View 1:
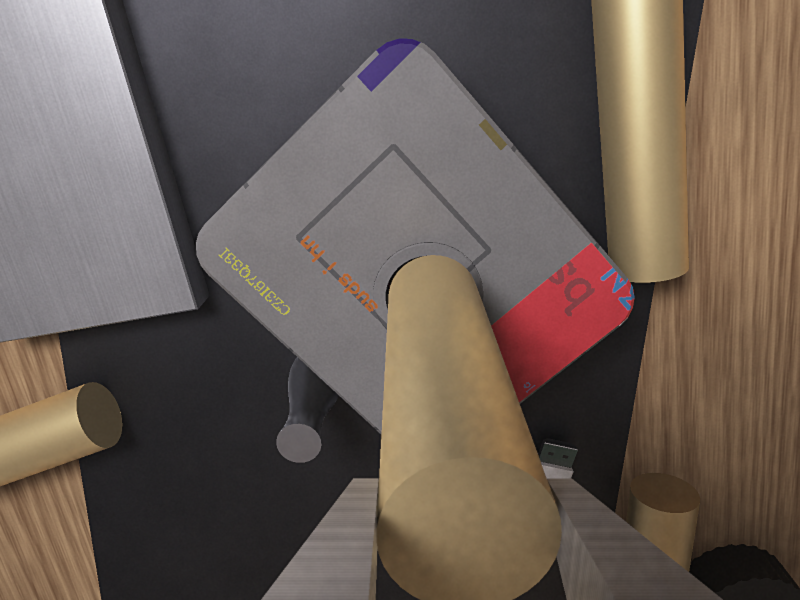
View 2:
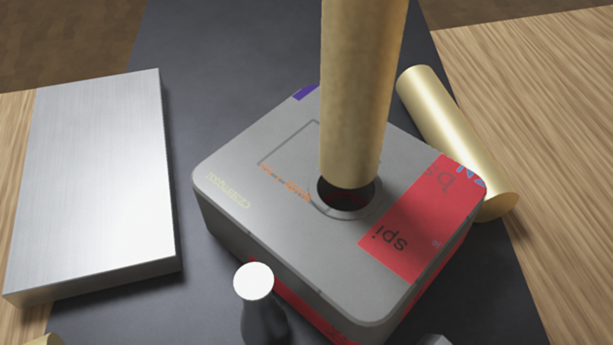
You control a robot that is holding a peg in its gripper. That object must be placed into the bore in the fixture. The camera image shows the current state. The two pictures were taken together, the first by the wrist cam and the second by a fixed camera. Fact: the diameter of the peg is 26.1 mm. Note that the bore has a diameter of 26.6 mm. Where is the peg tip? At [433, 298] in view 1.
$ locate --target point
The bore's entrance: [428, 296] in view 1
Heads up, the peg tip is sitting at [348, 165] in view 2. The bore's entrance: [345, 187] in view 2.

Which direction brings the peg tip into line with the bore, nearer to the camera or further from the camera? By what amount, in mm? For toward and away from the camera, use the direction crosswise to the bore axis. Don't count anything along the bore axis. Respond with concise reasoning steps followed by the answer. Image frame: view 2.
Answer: View 2: tip at [348, 165], bore at [345, 187]
View 1: tip at [433, 298], bore at [428, 296]
Let g be the gap along the axis, d the offset away from view 2's camera, and s the offset to the right in view 2
s ≈ 0.2 mm
In view 2 it looks 9.9 mm out along the axis: 0.6 g + 0.8 d = 9.9
In view 1 it looks 0.5 mm out along the axis: 0.33 g - 0.89 d + 0.31 s = 0.5
Solving: g = 11.5 mm, d = 3.8 mm
Final answer: nearer, 3.8 mm
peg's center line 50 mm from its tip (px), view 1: [444, 373]
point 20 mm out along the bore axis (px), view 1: [430, 320]
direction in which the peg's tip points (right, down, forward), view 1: [0.00, -0.33, 0.94]
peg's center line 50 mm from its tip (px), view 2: [357, 73]
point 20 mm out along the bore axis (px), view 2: [348, 158]
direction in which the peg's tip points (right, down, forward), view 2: [0.01, 0.63, 0.78]
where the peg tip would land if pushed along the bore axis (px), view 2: [346, 180]
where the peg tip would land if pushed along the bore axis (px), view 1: [431, 285]

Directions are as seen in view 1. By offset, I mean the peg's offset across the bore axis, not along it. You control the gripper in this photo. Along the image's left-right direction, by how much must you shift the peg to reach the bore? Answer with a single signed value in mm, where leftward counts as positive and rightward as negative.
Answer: +1.4 mm

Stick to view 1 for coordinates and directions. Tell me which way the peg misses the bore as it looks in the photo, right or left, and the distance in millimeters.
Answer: Right, 1.4 millimeters
